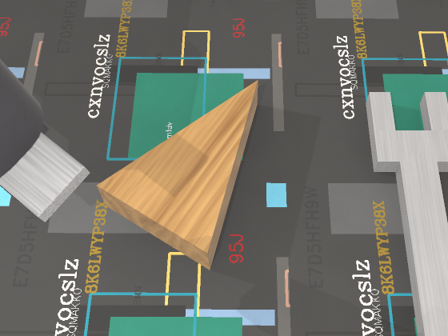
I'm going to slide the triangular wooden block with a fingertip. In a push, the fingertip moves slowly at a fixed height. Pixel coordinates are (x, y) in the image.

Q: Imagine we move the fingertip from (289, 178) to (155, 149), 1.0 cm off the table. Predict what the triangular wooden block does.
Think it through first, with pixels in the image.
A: In the image, it goes mostly left.
The center of mass is at (191, 179).
The push's line passes above the center of mass.
Pushing left, above the center of mass, turns it counterclockwise.
Answer: It slides, and turns counterclockwise by about 60° (seen from above).
